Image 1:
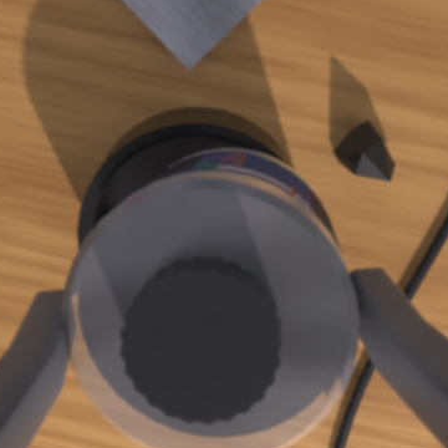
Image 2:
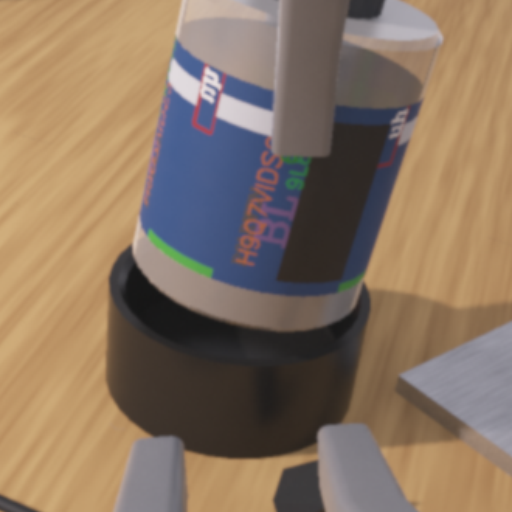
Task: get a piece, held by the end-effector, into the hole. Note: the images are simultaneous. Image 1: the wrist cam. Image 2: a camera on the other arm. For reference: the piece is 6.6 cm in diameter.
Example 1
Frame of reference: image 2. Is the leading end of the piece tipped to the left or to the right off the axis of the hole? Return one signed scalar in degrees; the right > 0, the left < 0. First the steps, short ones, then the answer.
Leading end at (244, 273)
30 mm back along its center line: (269, 178)
If it were straight, that would be at (256, 180)
The difference has a component of 13.1 px to the right
At about 3.66 px/mm, that's 13.1 / 3.66 = 3.6 mm
Its back end leans asin(3.6 / 30) = 7° that way, so its leading end points to the left
Answer: -7

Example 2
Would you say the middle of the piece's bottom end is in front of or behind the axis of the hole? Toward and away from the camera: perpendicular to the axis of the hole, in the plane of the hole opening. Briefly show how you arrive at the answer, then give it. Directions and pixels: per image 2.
Image 2: leading end at (244, 273), hole at (240, 286)
Image 1: leading end at (229, 250), hole at (194, 240)
Let g be the gap along the axis, d the offset away from image 2's camera, and s the offset to the right in image 2
s ≈ 0.8 mm
In image 2 it looks 3.8 mm out along the axis: 0.84 g + 0.54 d = 3.8
In image 1 it looks 11.5 mm across the axis (right is positive): -1.0 d - 0.05 s = 11.5
Solving: g = 11.9 mm, d = -11.5 mm
Answer: In front

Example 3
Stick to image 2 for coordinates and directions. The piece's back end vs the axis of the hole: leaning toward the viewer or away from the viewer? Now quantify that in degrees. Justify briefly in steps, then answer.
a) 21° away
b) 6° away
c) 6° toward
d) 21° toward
If it were straight, the piece would be seen about 58° from end-on
It's seen about 64° from end-on
Its back end leans 64 - 58 = 6° away from the viewer, so its leading end points toward the viewer
Answer: b
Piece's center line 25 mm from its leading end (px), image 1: (223, 269)
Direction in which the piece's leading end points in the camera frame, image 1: [0.16, -0.17, 0.97]
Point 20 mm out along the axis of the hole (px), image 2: (247, 229)
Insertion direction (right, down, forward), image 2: [-0.07, 0.81, 0.58]
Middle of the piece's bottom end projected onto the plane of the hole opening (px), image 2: (239, 307)
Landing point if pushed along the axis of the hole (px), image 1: (228, 238)

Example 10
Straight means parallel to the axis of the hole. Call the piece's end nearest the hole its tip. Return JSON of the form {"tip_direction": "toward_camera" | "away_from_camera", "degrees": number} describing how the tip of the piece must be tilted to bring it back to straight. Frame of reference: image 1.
{"tip_direction": "toward_camera", "degrees": 7}

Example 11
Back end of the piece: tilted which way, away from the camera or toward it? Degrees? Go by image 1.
Toward the camera, 7°
